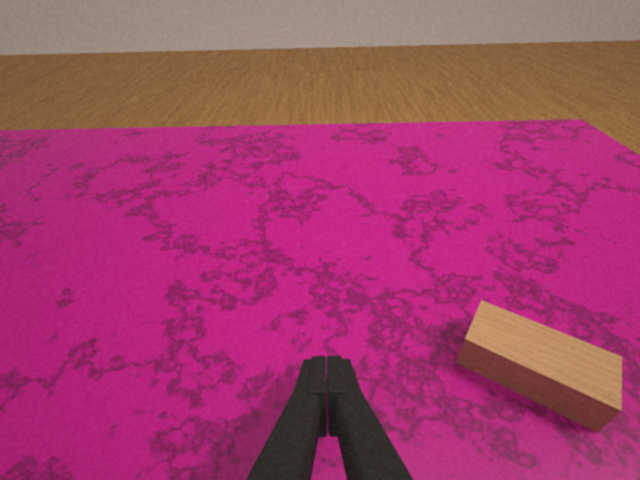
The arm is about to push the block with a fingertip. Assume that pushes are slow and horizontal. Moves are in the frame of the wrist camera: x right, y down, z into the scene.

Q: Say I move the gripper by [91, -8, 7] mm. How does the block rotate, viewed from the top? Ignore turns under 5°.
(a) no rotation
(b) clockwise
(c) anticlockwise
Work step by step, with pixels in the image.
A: The push goes from [326, 374] to [522, 350].
In the image, it goes mostly right.
The center of mass is at [533, 359].
The push's line passes above the center of mass.
Pushing right, above the center of mass, turns it clockwise.
Answer: b
